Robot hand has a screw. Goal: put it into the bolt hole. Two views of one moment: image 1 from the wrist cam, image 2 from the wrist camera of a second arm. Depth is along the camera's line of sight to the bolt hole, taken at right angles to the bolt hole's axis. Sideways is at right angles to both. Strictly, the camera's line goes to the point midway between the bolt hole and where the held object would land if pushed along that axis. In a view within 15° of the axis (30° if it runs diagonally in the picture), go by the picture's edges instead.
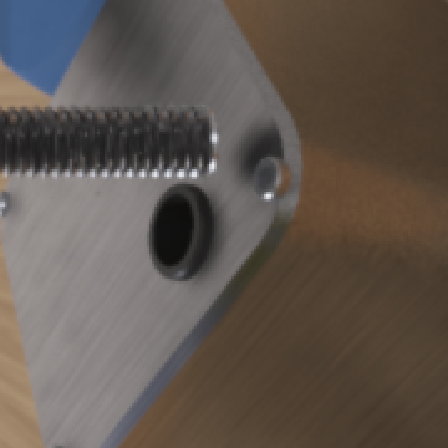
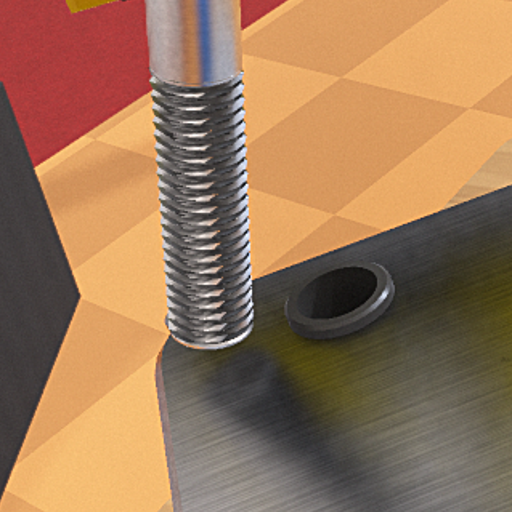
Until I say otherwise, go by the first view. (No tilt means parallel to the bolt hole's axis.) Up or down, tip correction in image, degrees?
Down 13°
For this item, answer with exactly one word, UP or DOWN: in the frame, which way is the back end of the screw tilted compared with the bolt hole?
DOWN
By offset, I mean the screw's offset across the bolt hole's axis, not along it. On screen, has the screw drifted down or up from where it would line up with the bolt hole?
Up
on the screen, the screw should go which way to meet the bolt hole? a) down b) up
a
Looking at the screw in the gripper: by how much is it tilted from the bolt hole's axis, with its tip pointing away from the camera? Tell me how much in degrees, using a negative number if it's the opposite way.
-12
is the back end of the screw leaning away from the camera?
yes
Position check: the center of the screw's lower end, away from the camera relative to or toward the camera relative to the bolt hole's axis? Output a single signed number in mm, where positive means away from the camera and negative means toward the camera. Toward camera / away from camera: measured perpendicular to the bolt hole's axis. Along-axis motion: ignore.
-8.3
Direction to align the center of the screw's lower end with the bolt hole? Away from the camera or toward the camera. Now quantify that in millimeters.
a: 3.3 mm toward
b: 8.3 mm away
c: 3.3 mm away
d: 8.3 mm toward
b
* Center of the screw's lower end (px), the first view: (207, 141)
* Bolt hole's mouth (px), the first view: (172, 229)
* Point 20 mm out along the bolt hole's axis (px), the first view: (36, 199)
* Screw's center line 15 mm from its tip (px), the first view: (89, 141)
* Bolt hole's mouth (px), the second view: (336, 292)
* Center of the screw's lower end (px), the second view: (211, 327)
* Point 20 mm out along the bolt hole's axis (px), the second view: (281, 158)
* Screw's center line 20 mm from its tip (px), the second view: (203, 182)
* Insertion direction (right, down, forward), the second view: [0.20, 0.79, 0.58]
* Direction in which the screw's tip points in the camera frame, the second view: [-0.11, 0.85, 0.52]
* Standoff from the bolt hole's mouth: 2.4 mm
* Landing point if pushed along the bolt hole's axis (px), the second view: (218, 343)
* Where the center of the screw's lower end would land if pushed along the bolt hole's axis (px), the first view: (224, 145)
